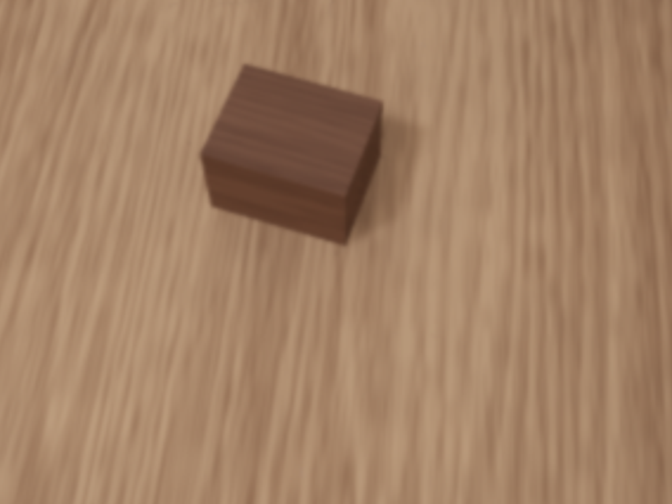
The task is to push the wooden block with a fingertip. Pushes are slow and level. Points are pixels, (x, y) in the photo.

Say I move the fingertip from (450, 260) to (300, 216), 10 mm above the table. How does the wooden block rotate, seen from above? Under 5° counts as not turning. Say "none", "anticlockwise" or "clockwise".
clockwise
